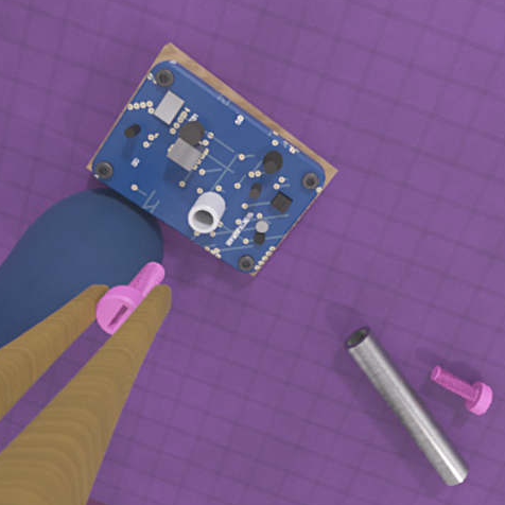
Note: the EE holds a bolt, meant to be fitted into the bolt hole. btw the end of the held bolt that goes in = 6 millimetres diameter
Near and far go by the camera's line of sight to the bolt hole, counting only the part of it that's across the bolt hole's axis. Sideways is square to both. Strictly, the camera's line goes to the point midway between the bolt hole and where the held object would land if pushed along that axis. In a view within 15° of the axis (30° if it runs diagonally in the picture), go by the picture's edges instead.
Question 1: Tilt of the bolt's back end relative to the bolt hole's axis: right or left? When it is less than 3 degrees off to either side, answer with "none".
Left

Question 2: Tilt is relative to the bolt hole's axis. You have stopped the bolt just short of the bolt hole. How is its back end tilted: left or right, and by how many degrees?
Left, 4°

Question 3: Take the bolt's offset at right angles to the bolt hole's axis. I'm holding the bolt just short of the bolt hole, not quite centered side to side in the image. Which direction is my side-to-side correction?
Rightward.

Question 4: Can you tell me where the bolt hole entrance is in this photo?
(202, 219)

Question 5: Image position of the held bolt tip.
(154, 271)

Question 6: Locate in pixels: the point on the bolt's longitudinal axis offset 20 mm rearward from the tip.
(122, 311)

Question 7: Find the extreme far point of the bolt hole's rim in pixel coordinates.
(197, 228)

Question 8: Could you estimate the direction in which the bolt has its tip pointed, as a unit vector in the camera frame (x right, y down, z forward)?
[0.08, -0.30, 0.95]

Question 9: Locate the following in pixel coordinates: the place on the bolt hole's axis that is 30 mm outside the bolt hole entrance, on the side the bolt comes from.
(180, 260)

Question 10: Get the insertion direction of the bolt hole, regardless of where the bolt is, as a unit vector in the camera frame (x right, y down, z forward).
[0.00, -0.30, 0.95]

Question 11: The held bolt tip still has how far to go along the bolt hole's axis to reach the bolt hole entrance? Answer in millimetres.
37.9 mm

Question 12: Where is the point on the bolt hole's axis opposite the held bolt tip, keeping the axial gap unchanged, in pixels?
(172, 273)

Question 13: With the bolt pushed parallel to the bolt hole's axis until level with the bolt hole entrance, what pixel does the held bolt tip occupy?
(188, 218)
